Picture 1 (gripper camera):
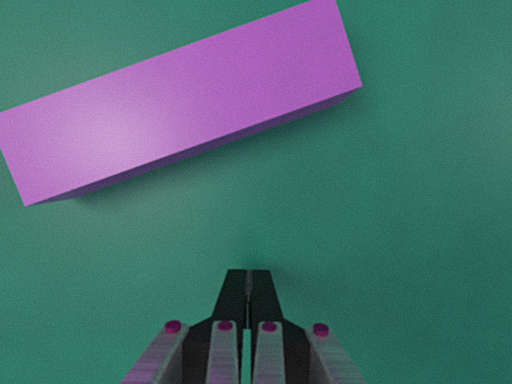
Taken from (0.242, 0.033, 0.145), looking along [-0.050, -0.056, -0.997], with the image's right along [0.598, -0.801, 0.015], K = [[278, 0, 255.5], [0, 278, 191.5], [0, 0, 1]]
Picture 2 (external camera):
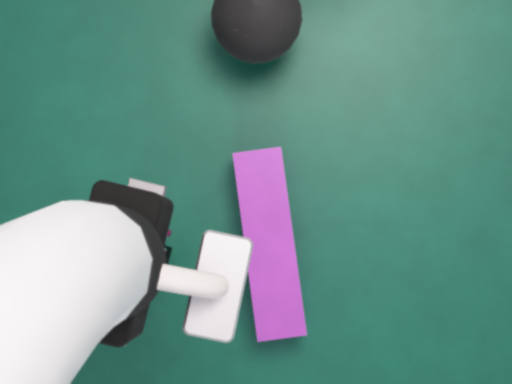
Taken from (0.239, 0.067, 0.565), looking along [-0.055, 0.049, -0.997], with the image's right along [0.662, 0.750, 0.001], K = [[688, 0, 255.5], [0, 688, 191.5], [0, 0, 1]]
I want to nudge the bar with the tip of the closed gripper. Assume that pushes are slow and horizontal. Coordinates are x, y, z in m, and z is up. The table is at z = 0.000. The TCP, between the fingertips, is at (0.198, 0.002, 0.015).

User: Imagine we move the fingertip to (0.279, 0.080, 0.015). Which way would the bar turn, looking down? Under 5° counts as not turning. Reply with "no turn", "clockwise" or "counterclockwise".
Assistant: counterclockwise
